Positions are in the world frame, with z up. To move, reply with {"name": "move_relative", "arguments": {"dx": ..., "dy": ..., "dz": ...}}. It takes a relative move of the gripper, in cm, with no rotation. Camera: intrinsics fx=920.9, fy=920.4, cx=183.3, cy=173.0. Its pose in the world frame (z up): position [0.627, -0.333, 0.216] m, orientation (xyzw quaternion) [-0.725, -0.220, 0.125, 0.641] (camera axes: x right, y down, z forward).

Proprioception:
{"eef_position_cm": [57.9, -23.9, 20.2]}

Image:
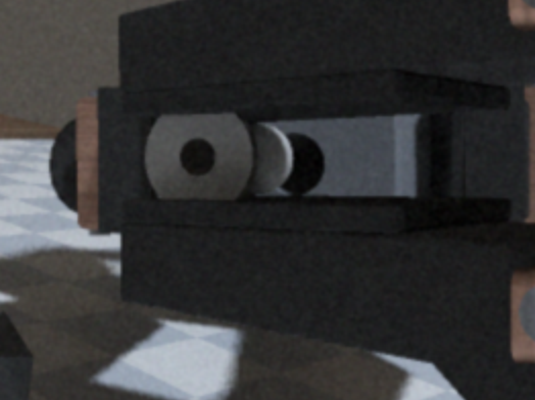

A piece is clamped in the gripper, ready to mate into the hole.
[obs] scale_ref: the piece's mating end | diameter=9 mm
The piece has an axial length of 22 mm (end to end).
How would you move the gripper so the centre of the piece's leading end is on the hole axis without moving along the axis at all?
{"name": "move_relative", "arguments": {"dx": 0.0, "dy": 0.0, "dz": -0.1}}
